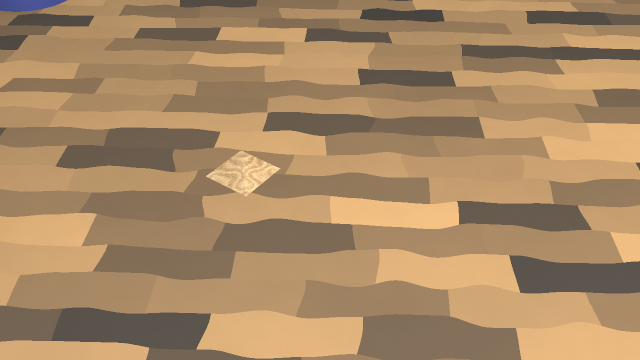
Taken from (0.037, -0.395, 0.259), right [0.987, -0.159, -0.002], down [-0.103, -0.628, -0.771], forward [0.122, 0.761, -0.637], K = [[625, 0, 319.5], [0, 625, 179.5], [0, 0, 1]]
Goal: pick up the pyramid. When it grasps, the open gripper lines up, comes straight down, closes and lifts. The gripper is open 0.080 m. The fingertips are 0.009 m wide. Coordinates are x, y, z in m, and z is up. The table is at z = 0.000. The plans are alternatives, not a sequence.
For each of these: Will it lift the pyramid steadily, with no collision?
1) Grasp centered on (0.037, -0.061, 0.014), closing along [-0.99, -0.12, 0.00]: No.
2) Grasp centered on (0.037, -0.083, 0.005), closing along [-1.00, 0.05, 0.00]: No.
